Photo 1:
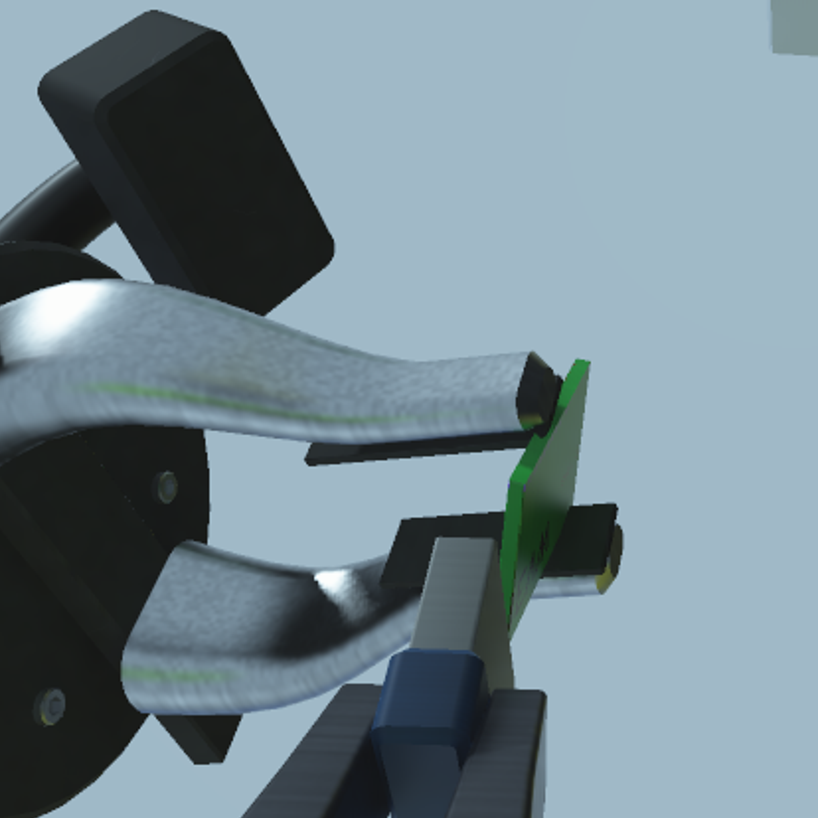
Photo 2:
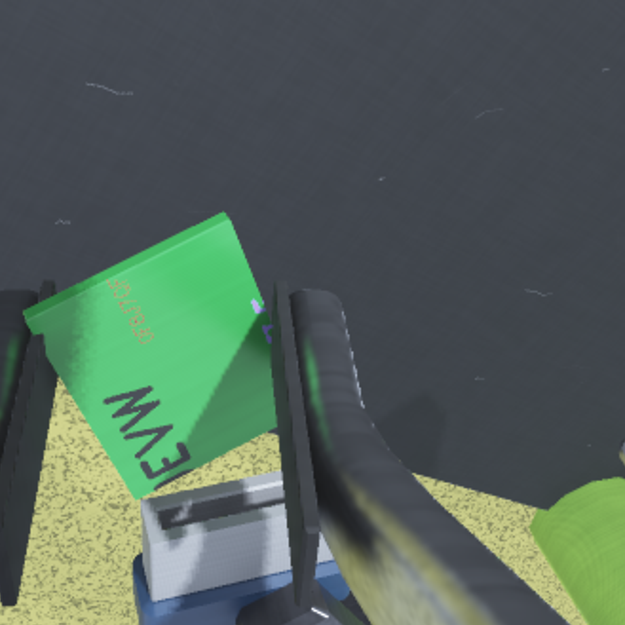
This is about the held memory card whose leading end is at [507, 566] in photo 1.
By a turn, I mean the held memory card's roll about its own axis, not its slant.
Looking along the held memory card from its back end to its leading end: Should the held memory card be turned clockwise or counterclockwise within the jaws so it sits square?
clockwise
